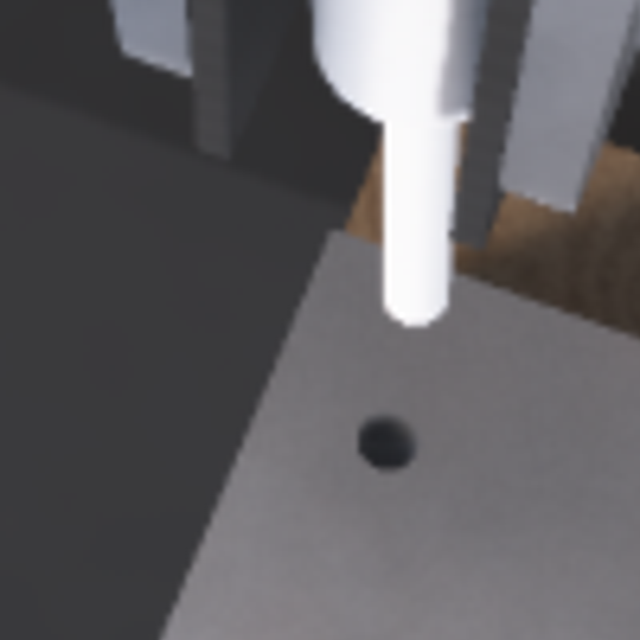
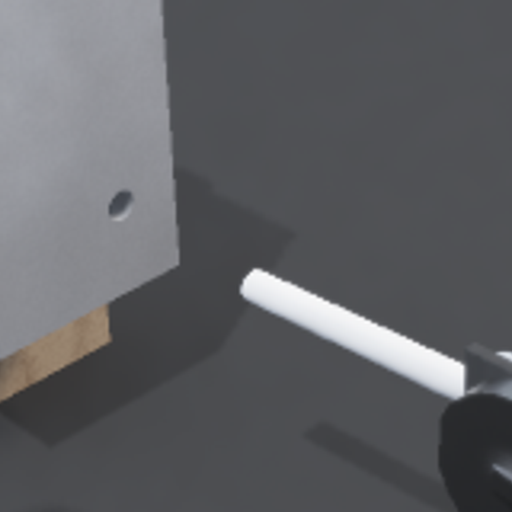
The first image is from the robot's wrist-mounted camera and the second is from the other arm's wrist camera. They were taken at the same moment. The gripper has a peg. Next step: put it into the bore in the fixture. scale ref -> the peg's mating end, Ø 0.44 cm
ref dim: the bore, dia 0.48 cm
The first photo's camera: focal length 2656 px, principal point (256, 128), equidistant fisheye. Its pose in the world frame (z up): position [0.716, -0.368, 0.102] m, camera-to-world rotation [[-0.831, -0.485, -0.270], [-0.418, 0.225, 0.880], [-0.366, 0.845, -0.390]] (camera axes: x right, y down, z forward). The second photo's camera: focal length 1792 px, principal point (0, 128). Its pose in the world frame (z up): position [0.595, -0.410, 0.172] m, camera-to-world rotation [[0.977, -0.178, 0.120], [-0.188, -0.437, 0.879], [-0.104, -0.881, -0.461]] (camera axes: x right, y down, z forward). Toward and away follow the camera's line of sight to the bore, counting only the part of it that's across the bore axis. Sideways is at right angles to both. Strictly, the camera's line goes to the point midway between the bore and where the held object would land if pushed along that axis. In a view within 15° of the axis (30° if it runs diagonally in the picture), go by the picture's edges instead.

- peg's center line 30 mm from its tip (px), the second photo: (434, 371)
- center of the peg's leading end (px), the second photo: (253, 285)
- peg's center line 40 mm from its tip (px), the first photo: (423, 13)
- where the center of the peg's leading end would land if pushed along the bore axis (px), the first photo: (396, 420)
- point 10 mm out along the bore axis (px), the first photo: (394, 399)
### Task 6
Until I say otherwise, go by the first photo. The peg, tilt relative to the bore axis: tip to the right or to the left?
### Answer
right
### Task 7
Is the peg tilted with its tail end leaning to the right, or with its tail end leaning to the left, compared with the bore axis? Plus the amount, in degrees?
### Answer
left, 2.9°
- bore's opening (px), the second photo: (121, 205)
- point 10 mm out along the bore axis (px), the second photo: (167, 229)
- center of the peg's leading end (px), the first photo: (416, 293)
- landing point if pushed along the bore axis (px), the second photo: (122, 215)
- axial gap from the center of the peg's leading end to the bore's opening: 27.0 mm
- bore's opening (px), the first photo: (388, 441)
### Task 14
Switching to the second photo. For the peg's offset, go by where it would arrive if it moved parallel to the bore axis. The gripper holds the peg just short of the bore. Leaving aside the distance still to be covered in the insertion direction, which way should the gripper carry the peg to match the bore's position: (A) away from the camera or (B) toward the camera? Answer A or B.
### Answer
B
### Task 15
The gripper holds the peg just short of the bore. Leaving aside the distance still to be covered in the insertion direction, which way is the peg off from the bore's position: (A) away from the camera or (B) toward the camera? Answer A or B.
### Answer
A
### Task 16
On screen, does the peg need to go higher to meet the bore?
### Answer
Yes
